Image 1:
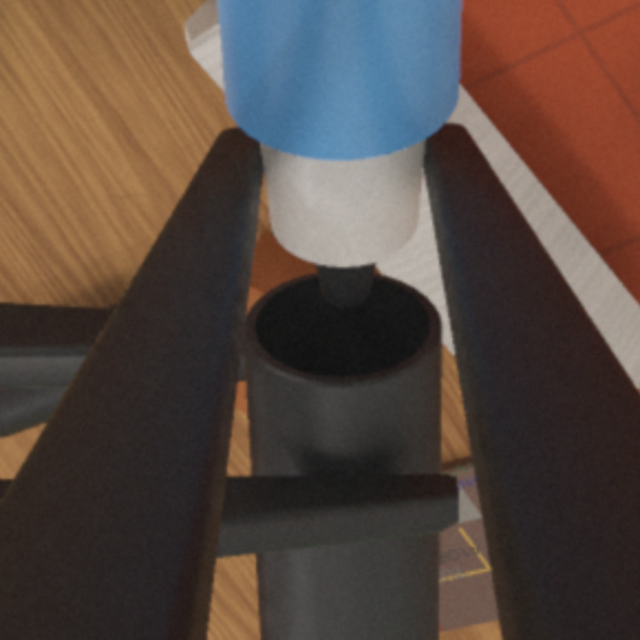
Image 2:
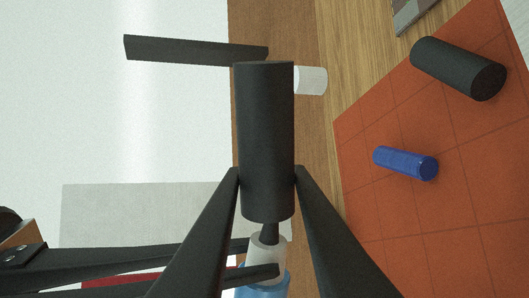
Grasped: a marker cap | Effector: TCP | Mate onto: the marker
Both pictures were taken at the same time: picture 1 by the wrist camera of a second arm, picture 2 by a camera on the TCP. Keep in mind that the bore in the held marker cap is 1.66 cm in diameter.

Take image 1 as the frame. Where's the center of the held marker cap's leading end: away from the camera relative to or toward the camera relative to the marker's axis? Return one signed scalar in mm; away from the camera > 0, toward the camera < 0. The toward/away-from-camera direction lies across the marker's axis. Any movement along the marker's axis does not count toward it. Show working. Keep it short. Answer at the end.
Image 1: leading end at [342, 323], marker at [346, 291]
Image 2: leading end at [267, 211], marker at [272, 217]
Let g be the gap along the axis, d the offset away from image 1's camera, and s the offset to the right in image 1
s ≈ -0.4 mm
In image 1 it looks 3.0 mm out along the axis: 0.73 g - 0.68 d = 3.0
In image 2 it looks -1.8 mm across the axis (right is positive): 1.0 d - 0.09 s = -1.8
Solving: g = 2.4 mm, d = -1.8 mm
Answer: -1.8
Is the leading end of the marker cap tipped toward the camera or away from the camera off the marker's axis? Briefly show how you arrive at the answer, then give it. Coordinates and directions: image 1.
Leading end at [342, 323]
30 mm back along its center line: [347, 565]
If it were straight, that would be at [347, 529]
The difference has a component of 38.5 px toward the camera
At about 7.98 px/mm, that's 38.5 / 7.98 = 4.8 mm
Its back end leans asin(4.8 / 30) = 9° that way, so its leading end points away from the camera
Answer: Away
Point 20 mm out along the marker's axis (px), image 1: [349, 435]
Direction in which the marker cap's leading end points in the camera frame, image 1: [-0.02, -0.91, -0.41]
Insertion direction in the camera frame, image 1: [-0.02, -0.83, -0.55]
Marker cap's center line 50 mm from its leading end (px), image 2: [263, 64]
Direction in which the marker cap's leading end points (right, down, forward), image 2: [0.03, 0.96, 0.29]
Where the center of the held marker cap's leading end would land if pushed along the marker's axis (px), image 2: [267, 217]
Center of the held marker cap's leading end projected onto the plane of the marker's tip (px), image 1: [342, 305]
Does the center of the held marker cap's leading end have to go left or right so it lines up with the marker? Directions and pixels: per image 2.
Right
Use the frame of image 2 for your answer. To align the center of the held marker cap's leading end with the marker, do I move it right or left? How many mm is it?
Right, 1.8 mm
